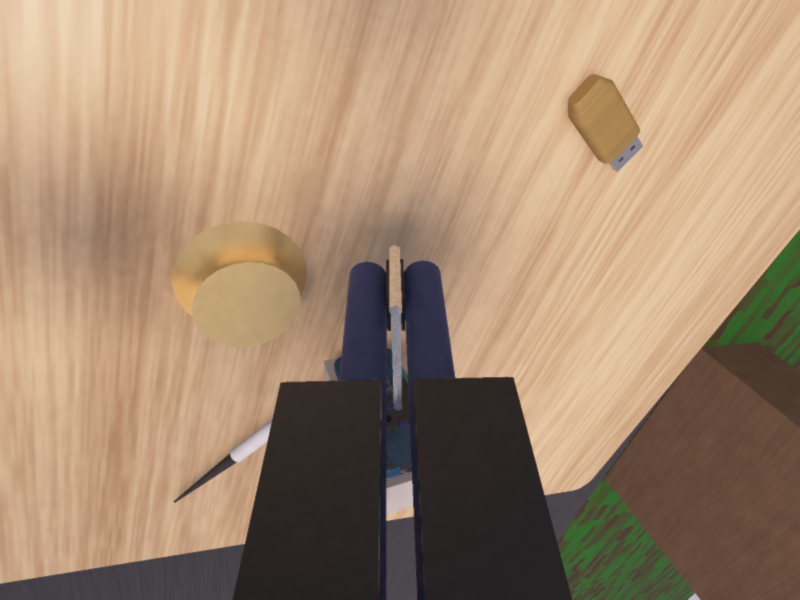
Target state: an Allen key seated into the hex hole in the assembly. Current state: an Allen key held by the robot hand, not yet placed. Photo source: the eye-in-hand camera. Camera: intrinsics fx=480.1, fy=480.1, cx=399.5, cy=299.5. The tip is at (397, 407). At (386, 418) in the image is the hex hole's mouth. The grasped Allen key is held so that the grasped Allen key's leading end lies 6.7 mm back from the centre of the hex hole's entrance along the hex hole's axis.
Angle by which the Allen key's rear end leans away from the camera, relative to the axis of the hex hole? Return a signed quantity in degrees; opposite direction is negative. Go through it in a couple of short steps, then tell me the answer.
Tip at (397, 407)
50 mm back along its center line: (395, 303)
If it were straight, that would be at (405, 298)
The difference has a component of 5.3 px closer to the camera
At about 2.0 px/mm, that's 5.3 / 2.0 = 2.6 mm
Its rear end leans asin(2.6 / 50) = 3° that way, so its tip points farther from the camera
Final answer: -3
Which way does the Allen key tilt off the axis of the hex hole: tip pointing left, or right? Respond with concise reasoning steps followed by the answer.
Tip at (397, 407)
50 mm back along its center line: (395, 303)
If it were straight, that would be at (405, 298)
The difference has a component of 9.9 px left
At about 3.31 px/mm, that's 9.9 / 3.31 = 3.0 mm
Its rear end leans asin(3.0 / 50) = 3° that way, so its tip points right
Final answer: right
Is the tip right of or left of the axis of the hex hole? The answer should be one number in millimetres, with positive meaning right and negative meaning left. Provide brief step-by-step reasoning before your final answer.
Tip at (397, 407), hex hole at (386, 418)
Gap along the axis ≈ 6.7 mm
Pushed straight in, it lands at (396, 419)
Its miss has a component of 10.1 px right
Scale that way ≈ 2.66 px/mm
Offset = 10.1 / 2.66 = 3.8 mm
Final answer: +3.8
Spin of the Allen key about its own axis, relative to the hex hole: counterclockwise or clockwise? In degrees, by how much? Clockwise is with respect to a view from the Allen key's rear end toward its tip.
Unclear from this view: probably between 43 deg clockwise and 10 deg clockwise. A closer look or another angle would help.
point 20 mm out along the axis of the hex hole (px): (388, 381)
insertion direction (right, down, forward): [-0.05, 0.80, 0.60]
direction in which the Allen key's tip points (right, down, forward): [0.01, 0.77, 0.64]
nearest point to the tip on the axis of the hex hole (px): (387, 406)
